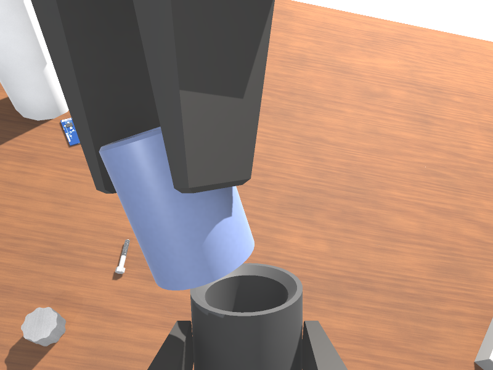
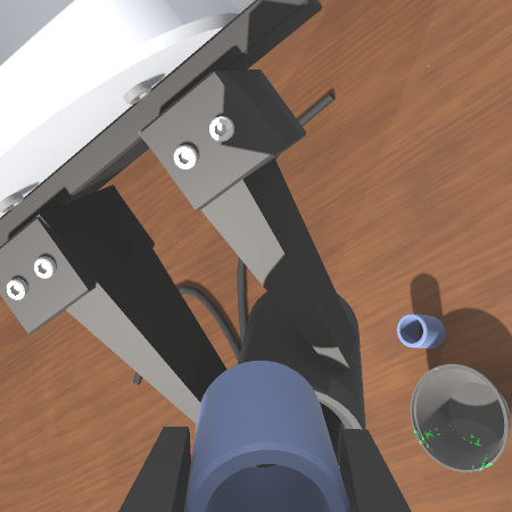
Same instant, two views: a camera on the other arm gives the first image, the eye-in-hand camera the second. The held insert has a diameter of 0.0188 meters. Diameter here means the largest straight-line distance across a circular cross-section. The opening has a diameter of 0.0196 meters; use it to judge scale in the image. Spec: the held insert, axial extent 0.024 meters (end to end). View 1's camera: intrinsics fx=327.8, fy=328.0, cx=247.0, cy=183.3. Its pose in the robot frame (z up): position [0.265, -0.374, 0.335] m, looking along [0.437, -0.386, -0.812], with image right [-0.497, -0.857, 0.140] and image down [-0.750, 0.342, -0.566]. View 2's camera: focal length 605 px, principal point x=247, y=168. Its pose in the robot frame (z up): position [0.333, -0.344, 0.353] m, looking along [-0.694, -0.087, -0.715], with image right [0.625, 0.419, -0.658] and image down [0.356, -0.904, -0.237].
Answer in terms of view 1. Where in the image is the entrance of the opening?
x=246, y=285
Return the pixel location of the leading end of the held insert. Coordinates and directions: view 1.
x=205, y=257
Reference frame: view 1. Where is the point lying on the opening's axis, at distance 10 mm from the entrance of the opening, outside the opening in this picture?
x=245, y=244
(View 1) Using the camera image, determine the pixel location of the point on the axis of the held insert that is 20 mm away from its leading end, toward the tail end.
x=165, y=153
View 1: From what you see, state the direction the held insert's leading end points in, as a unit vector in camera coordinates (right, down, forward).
[0.29, 0.92, 0.26]
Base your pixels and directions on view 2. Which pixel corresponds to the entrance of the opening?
x=292, y=447
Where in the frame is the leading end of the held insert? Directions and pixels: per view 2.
x=260, y=421
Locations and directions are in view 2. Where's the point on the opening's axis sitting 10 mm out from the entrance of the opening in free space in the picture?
x=289, y=493
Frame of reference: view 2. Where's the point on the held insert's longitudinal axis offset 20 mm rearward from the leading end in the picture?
x=266, y=503
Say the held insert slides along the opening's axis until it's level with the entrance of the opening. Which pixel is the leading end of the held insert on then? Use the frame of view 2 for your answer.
x=268, y=366
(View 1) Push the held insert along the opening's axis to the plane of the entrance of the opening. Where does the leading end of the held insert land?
x=208, y=324
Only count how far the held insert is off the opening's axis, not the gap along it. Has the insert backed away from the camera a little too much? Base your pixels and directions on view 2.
No
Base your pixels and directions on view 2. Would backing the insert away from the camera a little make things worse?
No
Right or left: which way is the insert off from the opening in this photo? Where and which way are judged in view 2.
It's off to the left.
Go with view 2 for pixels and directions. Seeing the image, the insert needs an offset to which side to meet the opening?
The right
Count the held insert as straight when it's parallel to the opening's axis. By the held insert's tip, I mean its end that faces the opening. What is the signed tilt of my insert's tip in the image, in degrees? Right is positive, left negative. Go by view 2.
-7°
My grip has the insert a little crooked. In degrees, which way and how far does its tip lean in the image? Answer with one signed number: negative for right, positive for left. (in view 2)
7°
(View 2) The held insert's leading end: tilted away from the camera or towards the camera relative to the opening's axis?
away
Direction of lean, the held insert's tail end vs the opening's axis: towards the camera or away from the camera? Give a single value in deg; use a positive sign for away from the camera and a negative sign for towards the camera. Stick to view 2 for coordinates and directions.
-16
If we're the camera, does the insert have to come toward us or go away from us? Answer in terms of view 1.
away from us
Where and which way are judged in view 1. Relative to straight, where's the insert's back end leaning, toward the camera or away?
It's leaning toward the camera.
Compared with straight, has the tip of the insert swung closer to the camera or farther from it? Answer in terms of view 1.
farther
